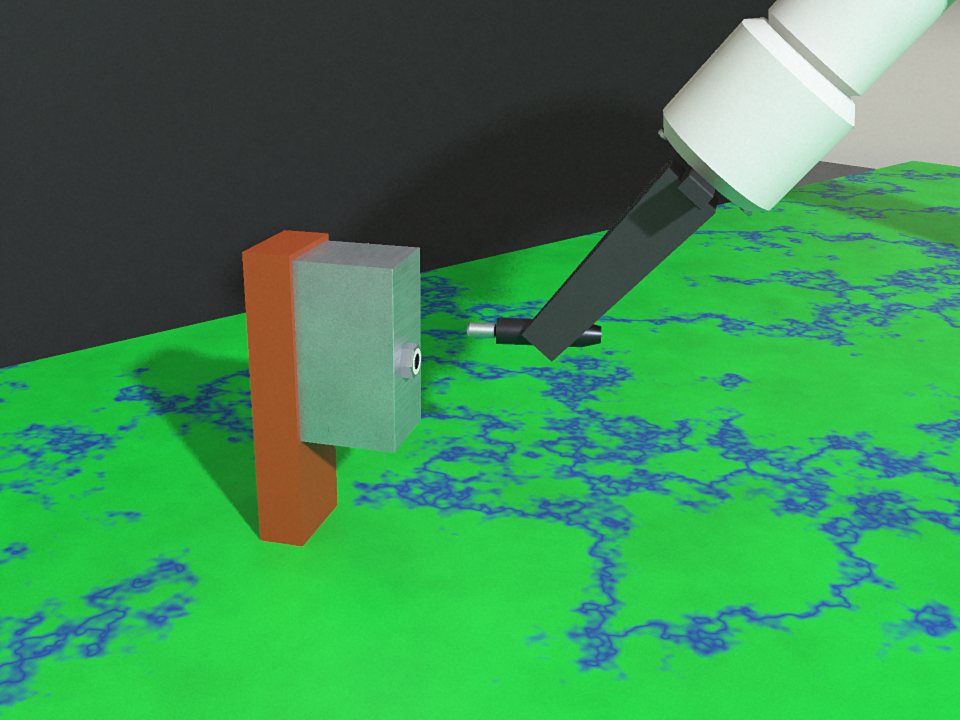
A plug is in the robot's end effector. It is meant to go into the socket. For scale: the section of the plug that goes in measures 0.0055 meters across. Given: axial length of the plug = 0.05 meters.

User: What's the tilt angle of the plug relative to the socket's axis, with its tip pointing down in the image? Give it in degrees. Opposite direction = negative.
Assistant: 3
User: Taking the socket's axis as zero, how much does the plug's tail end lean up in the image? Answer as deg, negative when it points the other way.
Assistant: 3
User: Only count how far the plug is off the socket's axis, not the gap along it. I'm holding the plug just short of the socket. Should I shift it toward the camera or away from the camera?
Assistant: I should shift it toward the camera.
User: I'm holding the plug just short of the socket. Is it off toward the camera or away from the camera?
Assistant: It's off away from the camera.
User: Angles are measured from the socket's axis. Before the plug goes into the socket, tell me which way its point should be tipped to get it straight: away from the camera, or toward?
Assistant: Away
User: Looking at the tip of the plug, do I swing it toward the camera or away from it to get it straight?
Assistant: Away
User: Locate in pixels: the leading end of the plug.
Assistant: (467, 329)
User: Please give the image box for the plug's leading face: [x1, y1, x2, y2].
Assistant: [467, 324, 468, 334]
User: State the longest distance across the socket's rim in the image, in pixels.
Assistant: 16 px
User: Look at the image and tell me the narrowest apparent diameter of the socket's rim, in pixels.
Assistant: 5 px
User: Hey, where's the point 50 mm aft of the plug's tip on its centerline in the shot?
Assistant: (600, 334)
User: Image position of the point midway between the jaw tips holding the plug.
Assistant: (542, 339)
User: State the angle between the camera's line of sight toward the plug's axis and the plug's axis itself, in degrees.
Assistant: 86°
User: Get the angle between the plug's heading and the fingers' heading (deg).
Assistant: 52°
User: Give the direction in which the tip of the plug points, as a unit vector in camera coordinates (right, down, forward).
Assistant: [-1.00, -0.04, 0.06]
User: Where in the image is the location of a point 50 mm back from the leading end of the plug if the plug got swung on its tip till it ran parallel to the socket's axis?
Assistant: (598, 341)
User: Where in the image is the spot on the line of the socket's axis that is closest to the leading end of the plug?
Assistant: (457, 365)
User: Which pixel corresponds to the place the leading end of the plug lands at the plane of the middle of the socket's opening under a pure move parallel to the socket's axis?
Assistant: (428, 325)
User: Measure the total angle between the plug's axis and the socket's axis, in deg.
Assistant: 10°
